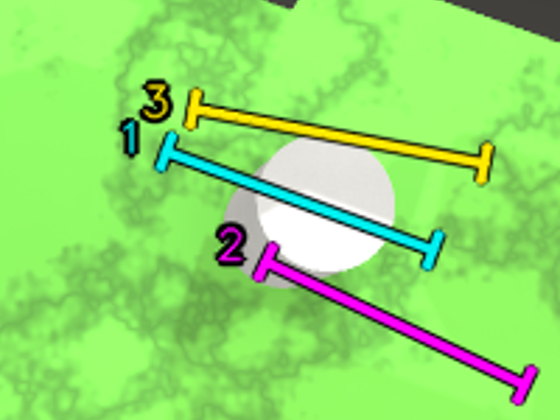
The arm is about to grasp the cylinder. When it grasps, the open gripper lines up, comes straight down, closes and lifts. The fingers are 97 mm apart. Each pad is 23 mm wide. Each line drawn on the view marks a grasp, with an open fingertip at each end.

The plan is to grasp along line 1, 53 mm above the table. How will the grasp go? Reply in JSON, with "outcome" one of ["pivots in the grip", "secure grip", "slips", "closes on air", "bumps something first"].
{"outcome": "secure grip"}
